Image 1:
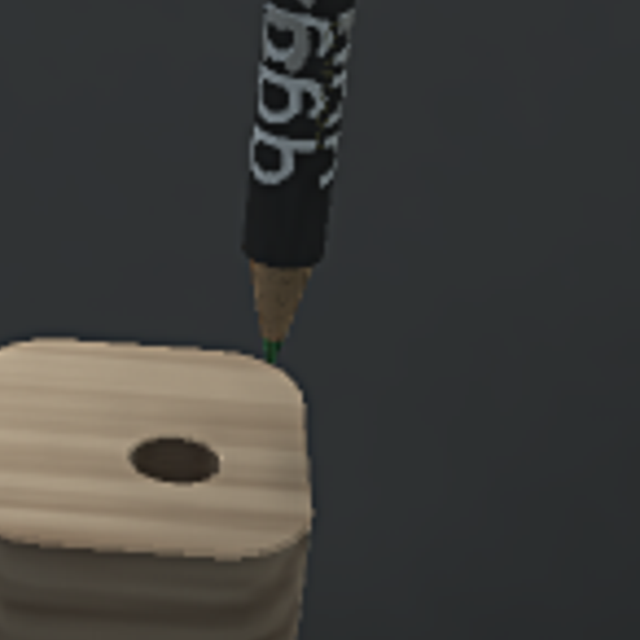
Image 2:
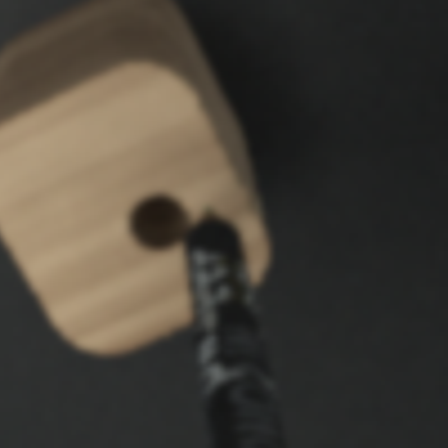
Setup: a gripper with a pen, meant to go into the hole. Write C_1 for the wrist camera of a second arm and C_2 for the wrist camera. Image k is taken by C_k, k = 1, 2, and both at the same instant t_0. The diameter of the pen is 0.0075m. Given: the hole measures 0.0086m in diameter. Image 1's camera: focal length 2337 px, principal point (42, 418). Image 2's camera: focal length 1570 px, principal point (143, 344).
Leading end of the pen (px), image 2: (207, 209)

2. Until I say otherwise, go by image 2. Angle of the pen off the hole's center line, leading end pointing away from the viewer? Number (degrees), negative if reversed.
0
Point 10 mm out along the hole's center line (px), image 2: (162, 253)
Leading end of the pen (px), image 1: (270, 362)
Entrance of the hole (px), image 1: (175, 458)
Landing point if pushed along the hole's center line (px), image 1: (260, 450)
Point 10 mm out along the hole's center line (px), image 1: (184, 365)
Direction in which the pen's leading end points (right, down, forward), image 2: [-0.03, -0.46, 0.89]
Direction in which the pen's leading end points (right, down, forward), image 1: [-0.05, 0.87, 0.50]

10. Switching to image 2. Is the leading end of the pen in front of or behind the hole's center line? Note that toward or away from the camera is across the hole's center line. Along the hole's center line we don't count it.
In front
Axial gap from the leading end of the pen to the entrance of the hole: 10 mm
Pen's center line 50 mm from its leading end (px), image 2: (237, 393)
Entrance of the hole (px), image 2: (159, 223)
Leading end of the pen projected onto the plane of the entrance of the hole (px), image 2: (203, 182)

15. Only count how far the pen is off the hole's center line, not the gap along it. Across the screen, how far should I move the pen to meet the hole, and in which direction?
7 mm to the left

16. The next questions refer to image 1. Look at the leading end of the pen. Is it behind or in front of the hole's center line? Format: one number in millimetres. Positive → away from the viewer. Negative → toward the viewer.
+3
